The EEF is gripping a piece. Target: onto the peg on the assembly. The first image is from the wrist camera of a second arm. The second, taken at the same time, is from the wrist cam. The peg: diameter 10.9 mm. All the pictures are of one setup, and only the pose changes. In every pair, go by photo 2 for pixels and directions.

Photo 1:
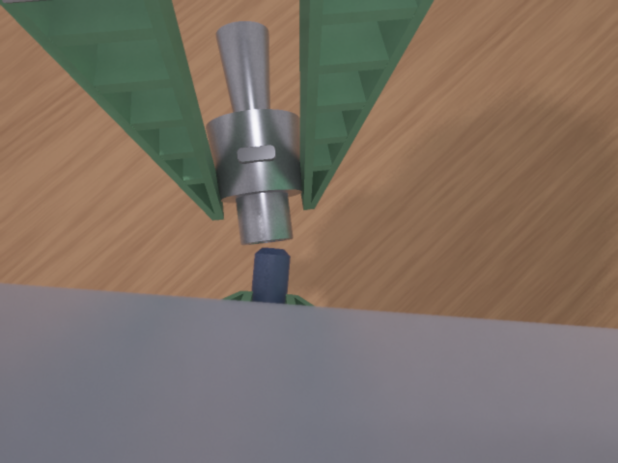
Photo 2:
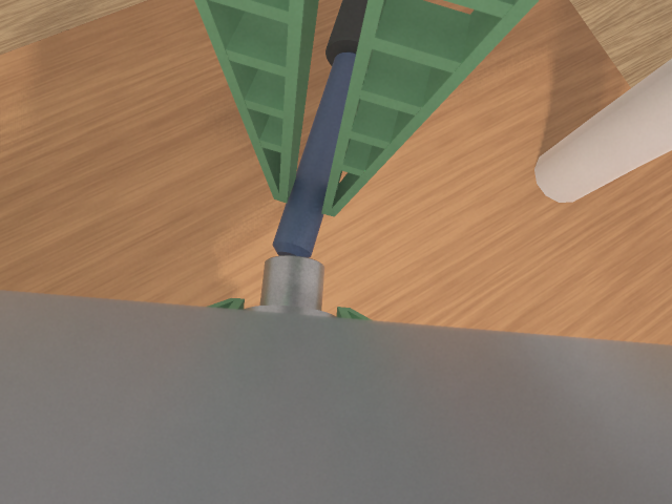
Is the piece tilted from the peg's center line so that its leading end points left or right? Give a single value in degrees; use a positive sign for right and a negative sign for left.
-12

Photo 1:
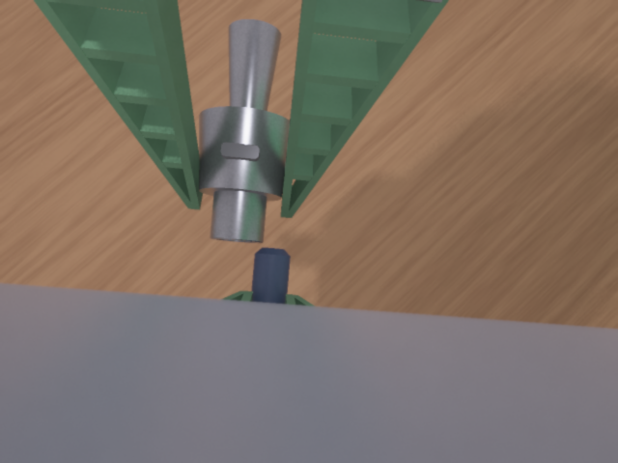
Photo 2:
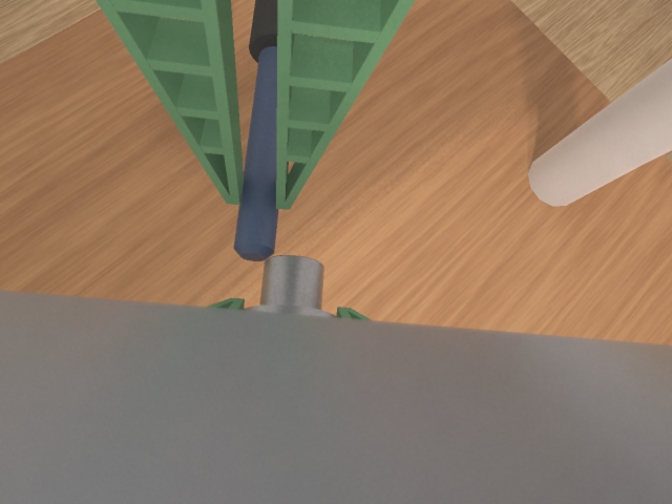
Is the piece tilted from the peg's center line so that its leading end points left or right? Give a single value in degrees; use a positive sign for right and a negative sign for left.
0
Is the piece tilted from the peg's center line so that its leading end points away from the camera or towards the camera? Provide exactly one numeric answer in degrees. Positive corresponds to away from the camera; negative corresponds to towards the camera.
0

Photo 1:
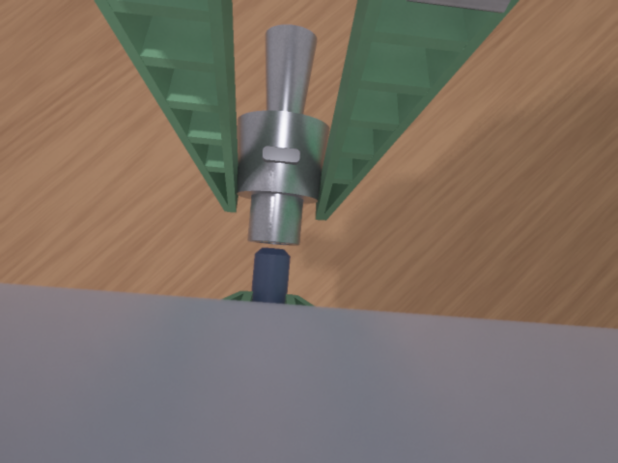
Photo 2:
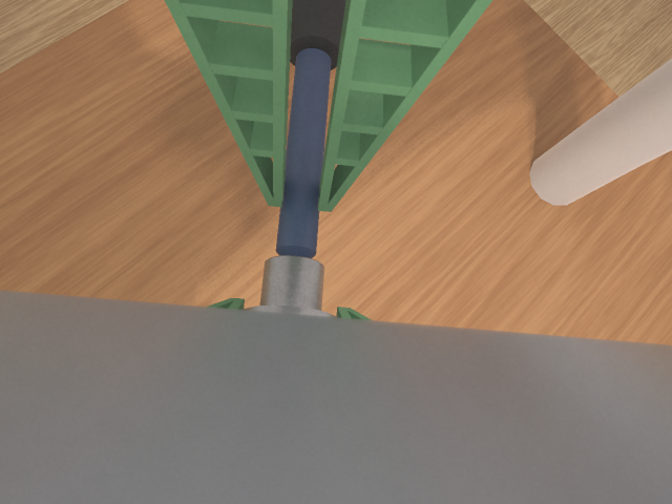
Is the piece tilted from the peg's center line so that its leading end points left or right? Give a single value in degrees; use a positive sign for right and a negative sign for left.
0
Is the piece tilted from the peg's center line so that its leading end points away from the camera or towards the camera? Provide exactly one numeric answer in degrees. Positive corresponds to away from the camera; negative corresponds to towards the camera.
0

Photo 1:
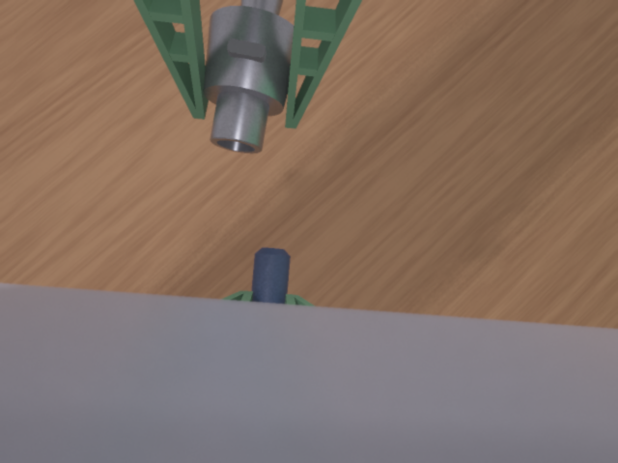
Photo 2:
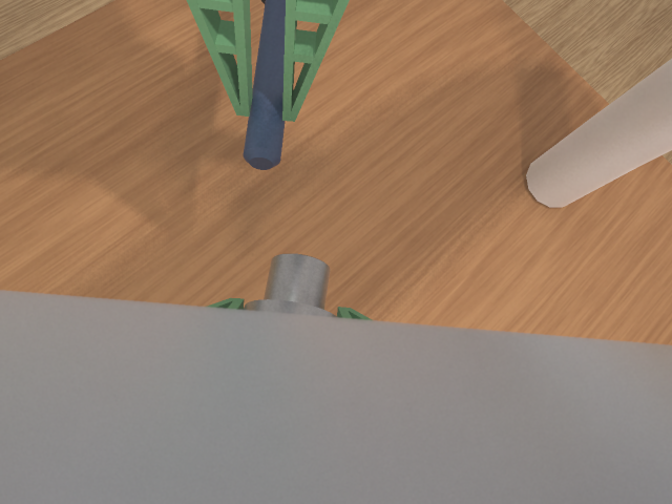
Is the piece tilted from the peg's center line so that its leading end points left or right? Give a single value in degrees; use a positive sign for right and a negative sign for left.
5
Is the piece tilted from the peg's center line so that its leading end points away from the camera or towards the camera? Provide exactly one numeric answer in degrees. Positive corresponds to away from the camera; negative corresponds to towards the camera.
0
